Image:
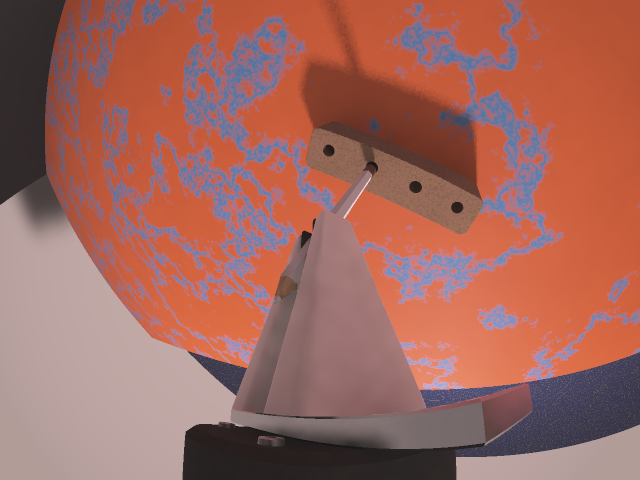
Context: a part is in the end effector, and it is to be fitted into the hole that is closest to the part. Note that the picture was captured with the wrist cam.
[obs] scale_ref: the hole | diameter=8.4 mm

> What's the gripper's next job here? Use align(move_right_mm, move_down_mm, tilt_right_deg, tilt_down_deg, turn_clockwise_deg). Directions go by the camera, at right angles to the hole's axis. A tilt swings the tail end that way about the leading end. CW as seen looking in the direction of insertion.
align(-0.2, -0.2, 0, 0, 0)
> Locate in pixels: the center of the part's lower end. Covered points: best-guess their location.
[370, 169]
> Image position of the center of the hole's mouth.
[371, 167]
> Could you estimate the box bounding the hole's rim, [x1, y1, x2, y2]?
[365, 161, 378, 173]
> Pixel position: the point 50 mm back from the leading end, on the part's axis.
[346, 202]
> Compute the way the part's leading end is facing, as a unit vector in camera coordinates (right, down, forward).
[0.39, -0.54, 0.74]
